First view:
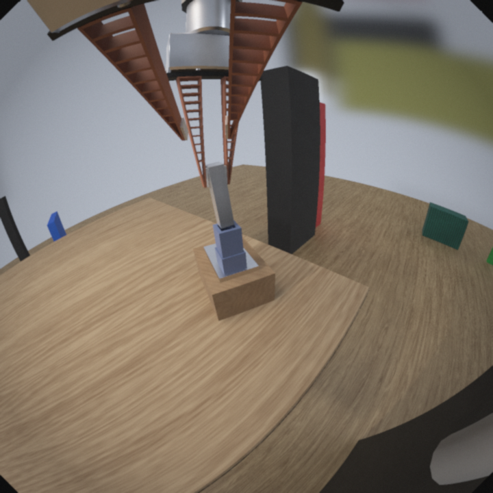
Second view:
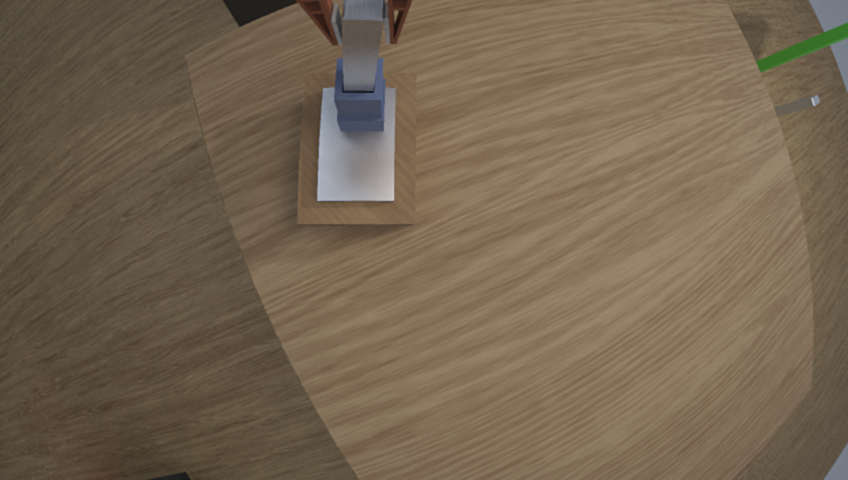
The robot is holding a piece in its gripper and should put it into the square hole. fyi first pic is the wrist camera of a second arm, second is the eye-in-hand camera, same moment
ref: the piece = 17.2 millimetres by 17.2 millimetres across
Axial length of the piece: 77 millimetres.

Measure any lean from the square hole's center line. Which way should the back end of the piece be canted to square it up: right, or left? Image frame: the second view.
It should be canted left.

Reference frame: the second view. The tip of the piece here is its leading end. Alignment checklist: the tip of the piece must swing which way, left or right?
right

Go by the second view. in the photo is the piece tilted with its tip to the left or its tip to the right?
left
